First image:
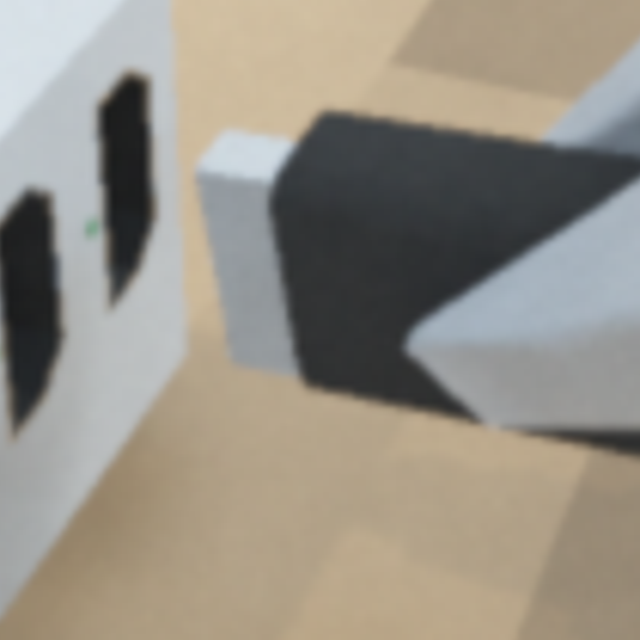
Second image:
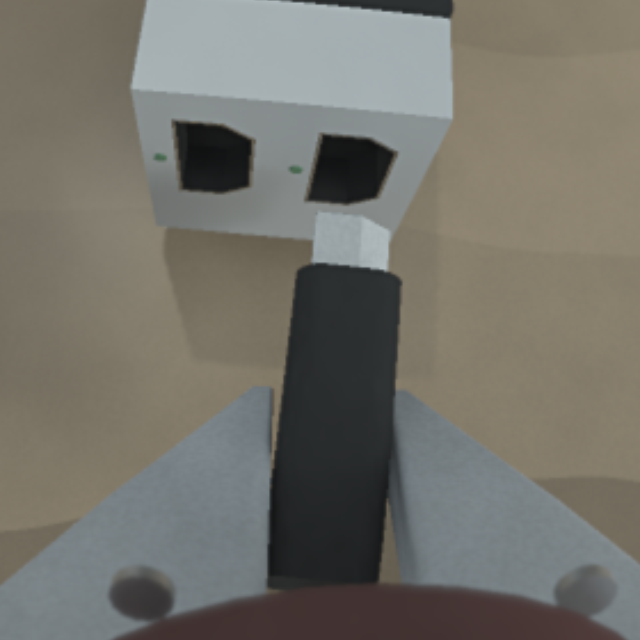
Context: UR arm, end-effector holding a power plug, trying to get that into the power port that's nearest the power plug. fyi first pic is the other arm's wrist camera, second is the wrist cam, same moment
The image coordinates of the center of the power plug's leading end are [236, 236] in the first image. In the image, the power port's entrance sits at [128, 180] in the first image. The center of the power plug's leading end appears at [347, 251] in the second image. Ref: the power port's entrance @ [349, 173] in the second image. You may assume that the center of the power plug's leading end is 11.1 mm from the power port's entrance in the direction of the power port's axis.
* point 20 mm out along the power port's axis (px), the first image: [318, 226]
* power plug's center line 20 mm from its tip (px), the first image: [426, 270]
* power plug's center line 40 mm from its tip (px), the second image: [322, 515]
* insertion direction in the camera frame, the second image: [0.07, -0.91, 0.42]
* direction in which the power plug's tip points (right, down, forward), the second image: [0.11, -0.85, 0.52]
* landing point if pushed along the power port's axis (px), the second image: [350, 184]
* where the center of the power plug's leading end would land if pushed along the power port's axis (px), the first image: [132, 210]
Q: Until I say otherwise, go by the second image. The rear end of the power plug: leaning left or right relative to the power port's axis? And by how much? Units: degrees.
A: left, 2°
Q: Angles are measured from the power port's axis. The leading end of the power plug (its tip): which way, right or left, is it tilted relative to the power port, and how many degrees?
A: Right, 2°
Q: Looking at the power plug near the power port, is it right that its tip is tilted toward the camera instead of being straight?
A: No
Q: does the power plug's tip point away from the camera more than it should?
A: yes
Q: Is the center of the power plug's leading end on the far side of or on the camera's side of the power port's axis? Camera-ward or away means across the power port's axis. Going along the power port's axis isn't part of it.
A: far side
